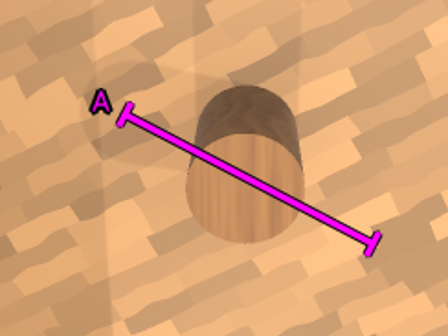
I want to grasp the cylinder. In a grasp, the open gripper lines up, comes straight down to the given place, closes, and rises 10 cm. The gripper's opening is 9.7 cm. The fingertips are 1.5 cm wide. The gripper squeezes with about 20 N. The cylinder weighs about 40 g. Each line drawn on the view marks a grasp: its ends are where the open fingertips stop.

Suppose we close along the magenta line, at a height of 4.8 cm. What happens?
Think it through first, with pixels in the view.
Open fingertips: (124, 114) and (372, 244)
Way in: clear.
The fingers overlap it by 0.4 cm from their tips.
Width at the pads: 3.9 cm
Once gripped, the pads press on it head-on.
Weight: about 40 g
Center of mass: (246, 159), 0.2 cm horizontally from the middle of where it's gripped
The pads can hold that.
Answer: It's held firmly, and lifts cleanly.
